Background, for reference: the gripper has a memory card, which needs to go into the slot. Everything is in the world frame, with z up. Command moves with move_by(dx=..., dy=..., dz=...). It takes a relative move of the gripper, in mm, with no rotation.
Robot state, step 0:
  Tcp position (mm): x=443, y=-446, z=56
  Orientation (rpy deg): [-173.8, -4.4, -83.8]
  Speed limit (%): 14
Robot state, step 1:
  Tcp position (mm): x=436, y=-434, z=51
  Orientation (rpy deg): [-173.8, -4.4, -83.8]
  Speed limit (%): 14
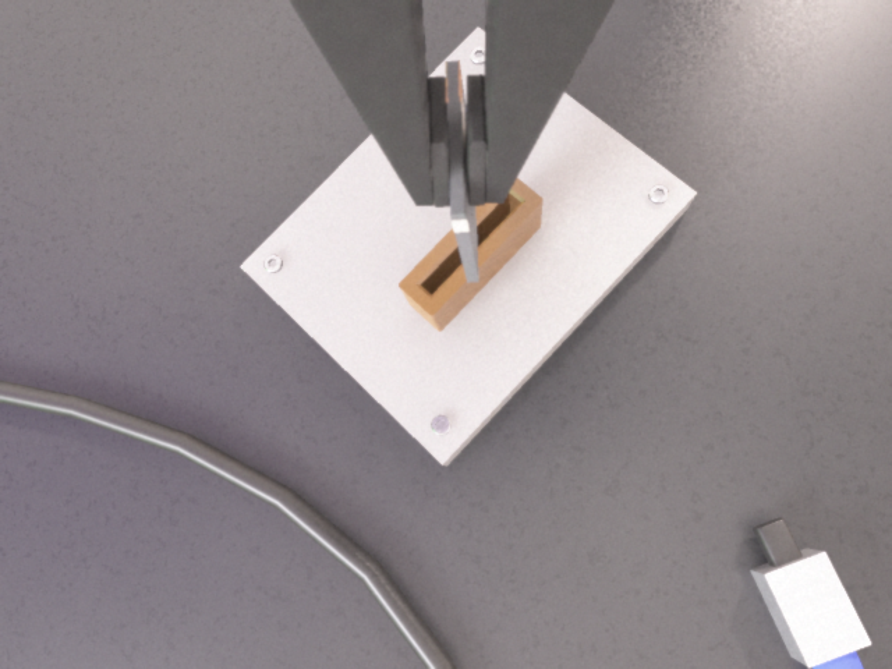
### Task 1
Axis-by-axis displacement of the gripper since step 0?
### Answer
x=-7, y=12, z=-5
